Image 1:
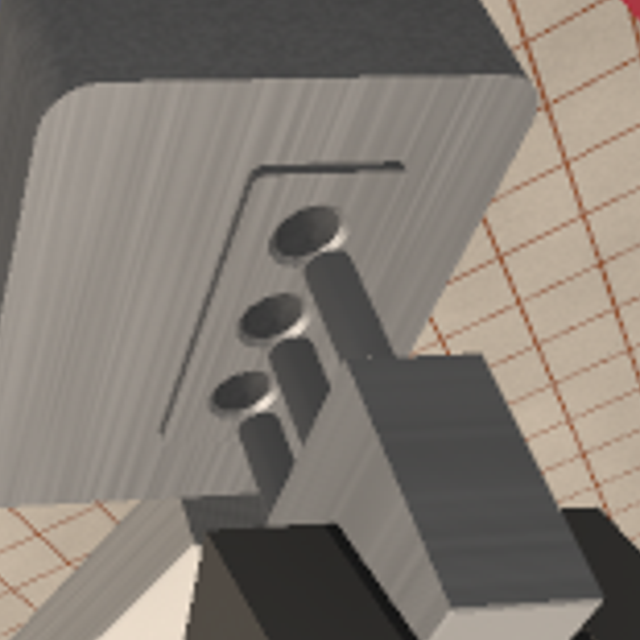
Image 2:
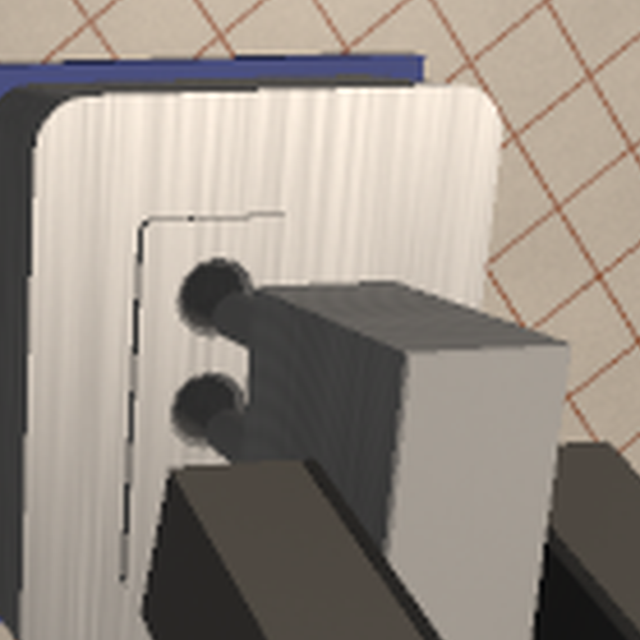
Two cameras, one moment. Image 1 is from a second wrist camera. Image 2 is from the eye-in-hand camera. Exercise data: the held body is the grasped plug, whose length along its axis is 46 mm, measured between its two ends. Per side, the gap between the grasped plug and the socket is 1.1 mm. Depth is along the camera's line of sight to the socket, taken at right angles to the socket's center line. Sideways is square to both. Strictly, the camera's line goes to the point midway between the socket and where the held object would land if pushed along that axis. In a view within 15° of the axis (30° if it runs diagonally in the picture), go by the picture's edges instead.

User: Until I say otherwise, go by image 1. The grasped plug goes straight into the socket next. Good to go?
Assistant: Yes. It's lined up and straight, so guide it straight in.
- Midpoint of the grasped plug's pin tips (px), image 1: (290, 351)
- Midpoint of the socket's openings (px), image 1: (274, 321)
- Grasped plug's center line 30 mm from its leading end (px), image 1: (381, 580)
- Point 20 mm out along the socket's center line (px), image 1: (329, 461)
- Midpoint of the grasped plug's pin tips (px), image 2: (227, 430)
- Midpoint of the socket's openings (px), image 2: (207, 410)
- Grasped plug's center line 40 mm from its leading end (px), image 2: (424, 562)
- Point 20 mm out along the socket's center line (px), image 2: (288, 463)
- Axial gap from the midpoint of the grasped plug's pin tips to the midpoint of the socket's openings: 5 mm
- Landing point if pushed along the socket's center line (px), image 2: (207, 417)
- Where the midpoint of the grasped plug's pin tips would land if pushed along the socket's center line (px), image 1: (276, 316)

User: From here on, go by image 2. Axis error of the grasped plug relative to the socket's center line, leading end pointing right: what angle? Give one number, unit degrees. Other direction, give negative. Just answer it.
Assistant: 0.0
